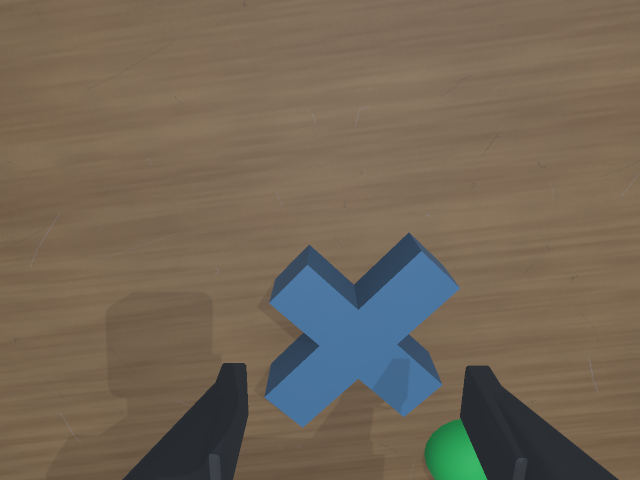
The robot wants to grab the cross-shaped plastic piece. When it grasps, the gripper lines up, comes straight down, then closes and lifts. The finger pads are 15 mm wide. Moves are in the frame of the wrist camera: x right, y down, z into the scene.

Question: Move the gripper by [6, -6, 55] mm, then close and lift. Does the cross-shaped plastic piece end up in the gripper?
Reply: Yes.

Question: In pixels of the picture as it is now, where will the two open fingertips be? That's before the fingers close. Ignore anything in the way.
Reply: [283, 329] and [433, 331]
